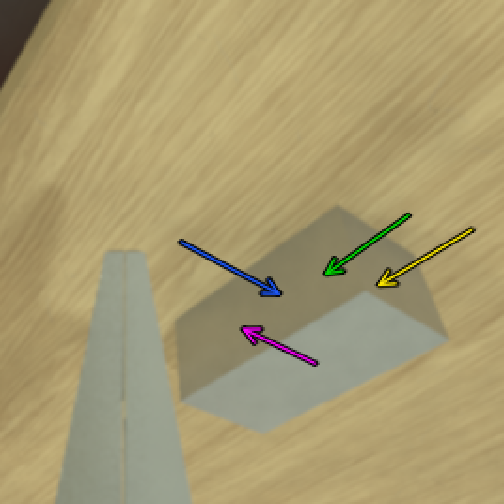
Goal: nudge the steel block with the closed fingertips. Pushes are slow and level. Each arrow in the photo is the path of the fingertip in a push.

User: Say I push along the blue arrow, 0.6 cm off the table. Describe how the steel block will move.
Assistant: It slides along with almost no turn.
